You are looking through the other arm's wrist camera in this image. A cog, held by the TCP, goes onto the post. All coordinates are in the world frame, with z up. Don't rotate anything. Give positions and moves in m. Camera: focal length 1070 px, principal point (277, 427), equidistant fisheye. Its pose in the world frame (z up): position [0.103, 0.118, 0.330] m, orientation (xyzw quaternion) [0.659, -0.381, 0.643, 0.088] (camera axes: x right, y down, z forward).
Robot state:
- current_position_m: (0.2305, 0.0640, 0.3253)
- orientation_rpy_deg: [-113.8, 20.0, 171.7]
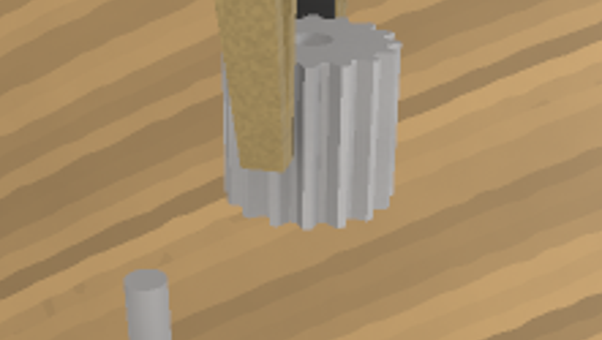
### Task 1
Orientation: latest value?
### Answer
[-113.8, 20.0, 171.7]
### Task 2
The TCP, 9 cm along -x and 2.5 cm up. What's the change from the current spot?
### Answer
(-0.0900, 0.0000, 0.0250)
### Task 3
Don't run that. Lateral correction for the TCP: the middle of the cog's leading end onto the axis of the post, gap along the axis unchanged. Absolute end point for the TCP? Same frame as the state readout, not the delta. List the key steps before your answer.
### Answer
Now at (0.2305, 0.0640, 0.3253)
Move by (-0.0198, 0.0086, -0.0201)
x: 0.2305 - 0.0198 = 0.2107
y: 0.0640 + 0.0086 = 0.0726
z: 0.3253 - 0.0201 = 0.3052
Answer: (0.2107, 0.0726, 0.3052)
